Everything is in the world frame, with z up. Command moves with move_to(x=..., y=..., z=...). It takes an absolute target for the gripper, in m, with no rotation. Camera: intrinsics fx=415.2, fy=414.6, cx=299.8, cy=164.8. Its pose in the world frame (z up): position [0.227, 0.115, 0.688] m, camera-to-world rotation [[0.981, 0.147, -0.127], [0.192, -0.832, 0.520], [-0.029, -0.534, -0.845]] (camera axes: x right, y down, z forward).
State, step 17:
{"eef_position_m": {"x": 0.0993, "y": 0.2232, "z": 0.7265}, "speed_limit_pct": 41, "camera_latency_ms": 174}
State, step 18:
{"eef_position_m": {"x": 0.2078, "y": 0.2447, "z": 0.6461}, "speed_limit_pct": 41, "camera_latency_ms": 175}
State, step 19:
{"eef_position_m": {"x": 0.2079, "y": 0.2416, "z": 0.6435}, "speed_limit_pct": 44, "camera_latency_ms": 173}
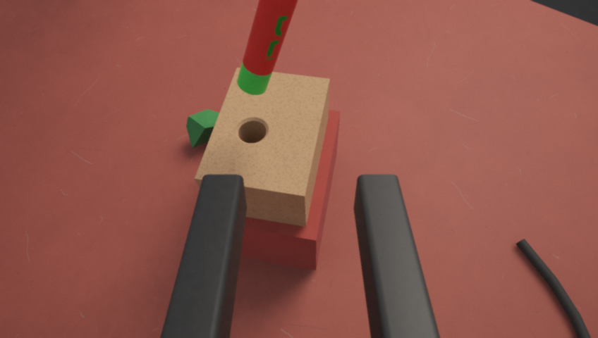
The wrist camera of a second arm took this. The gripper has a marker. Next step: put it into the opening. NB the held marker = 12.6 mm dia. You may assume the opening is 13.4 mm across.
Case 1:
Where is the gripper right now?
{"x": 0.2079, "y": 0.2416, "z": 0.6435}

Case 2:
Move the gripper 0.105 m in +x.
move_to(x=0.3129, y=0.2416, z=0.6435)

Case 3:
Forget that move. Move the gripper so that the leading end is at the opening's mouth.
move_to(x=0.2051, y=0.2390, z=0.6157)
